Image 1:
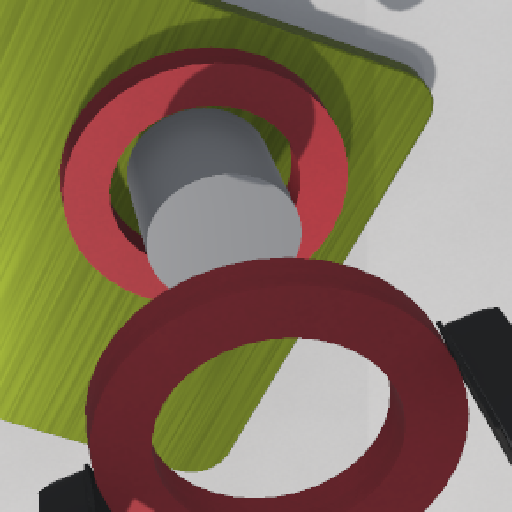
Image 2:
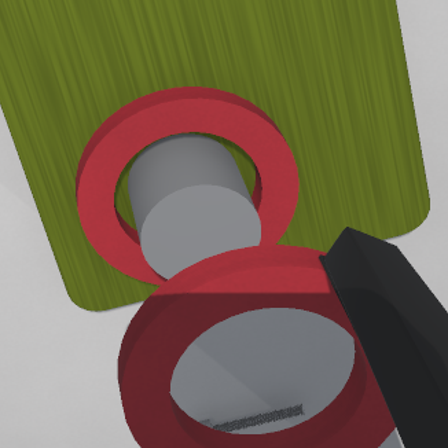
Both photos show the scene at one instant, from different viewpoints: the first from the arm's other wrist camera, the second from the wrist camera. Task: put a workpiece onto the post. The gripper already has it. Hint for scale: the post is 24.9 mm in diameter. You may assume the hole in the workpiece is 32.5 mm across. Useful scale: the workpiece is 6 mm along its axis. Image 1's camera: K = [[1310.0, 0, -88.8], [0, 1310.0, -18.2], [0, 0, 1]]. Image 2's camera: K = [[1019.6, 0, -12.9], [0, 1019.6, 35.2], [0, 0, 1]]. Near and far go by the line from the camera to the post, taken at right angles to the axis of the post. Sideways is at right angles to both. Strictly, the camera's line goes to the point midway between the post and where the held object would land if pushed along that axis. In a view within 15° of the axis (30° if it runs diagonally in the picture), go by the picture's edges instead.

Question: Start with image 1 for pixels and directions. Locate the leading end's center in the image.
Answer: (266, 406)
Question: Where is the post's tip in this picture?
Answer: (223, 240)
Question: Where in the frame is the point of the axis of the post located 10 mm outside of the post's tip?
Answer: (238, 278)
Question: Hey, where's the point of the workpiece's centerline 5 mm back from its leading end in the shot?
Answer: (276, 433)
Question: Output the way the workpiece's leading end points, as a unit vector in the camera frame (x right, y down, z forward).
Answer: [0.01, -0.41, 0.91]
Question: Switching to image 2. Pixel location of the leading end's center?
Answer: (259, 362)
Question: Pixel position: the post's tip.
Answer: (200, 236)
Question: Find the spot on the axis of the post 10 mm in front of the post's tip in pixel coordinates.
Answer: (210, 265)
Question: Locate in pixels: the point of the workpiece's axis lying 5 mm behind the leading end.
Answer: (266, 382)
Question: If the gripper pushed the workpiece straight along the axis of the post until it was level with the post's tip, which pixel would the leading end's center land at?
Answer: (213, 231)
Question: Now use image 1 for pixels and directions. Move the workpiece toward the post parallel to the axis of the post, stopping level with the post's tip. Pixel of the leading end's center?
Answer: (207, 237)
